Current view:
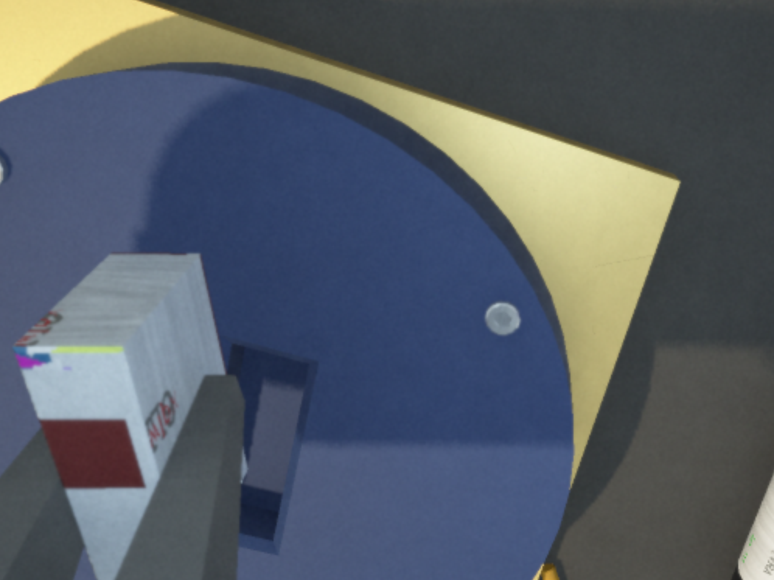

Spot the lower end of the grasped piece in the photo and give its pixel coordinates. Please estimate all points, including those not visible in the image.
[186, 367]
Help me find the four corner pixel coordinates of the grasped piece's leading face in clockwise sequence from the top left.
[117, 254], [198, 255], [245, 465], [175, 465]
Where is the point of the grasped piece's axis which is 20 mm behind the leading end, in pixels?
[143, 431]
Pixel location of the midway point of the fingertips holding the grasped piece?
[167, 384]
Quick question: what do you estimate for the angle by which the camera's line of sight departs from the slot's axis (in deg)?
32.1°
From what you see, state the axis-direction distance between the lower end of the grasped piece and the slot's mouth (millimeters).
20.5 mm
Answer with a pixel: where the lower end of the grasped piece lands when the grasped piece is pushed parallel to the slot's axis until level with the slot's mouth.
[224, 327]
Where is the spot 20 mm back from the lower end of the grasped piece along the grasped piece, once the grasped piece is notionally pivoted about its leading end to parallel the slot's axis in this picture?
[138, 417]
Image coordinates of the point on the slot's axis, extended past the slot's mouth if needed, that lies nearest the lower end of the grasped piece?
[218, 503]
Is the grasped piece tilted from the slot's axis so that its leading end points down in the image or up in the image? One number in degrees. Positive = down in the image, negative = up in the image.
-7.0
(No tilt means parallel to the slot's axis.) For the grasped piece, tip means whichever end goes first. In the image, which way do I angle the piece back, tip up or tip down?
Tip down
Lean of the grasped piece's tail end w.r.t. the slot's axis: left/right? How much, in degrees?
Right, 0.2°
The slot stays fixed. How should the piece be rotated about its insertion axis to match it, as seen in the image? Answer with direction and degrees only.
clockwise 16.6 degrees
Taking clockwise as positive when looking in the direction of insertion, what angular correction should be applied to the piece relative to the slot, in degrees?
16.6°
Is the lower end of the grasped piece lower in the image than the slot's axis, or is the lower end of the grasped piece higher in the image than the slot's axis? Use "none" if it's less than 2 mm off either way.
Higher
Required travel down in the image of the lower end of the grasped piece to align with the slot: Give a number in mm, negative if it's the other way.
26.7
